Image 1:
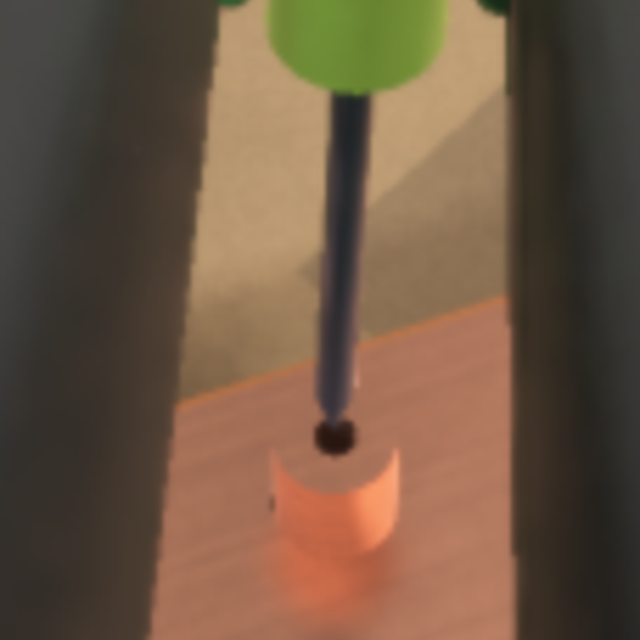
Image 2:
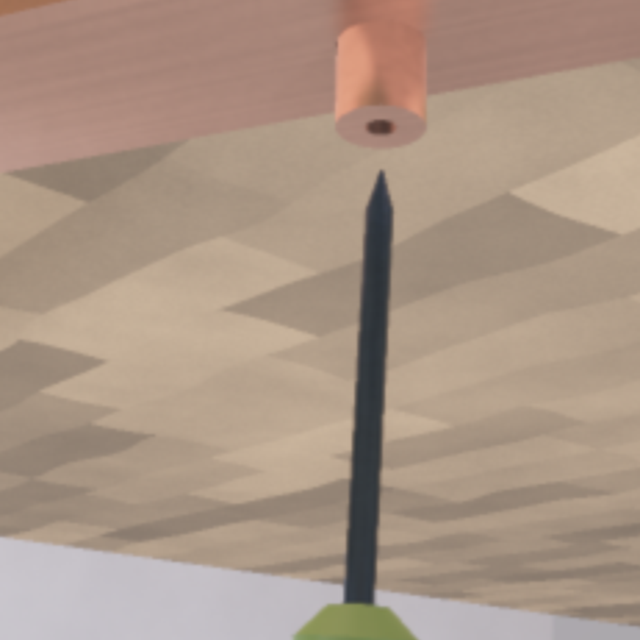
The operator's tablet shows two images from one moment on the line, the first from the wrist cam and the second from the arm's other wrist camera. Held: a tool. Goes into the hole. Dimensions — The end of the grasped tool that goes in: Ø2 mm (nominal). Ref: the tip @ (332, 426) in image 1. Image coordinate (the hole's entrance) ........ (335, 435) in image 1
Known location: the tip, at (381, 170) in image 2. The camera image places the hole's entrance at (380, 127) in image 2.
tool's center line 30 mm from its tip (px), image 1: (355, 43)
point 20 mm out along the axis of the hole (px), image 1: (334, 218)
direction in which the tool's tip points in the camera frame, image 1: [-0.05, 0.75, 0.65]
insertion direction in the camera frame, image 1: [-0.02, 0.72, 0.69]
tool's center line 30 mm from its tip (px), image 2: (358, 615)
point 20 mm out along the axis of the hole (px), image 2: (376, 394)
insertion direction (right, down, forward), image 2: [0.03, -0.93, 0.36]
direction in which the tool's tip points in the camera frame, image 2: [0.06, -0.95, 0.31]
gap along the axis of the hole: 4 mm
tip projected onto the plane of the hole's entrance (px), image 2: (382, 114)
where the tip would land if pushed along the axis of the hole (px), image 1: (332, 470)
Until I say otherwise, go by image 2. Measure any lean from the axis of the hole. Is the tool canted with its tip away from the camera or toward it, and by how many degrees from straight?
Tip toward the camera, 3°
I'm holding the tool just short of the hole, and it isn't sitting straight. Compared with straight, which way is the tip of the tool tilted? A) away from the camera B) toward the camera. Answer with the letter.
B
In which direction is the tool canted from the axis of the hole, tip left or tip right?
right
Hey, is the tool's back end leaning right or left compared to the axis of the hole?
left
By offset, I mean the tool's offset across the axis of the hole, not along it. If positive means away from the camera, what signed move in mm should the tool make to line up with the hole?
+2 mm
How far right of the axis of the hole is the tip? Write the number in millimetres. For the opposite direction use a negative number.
0
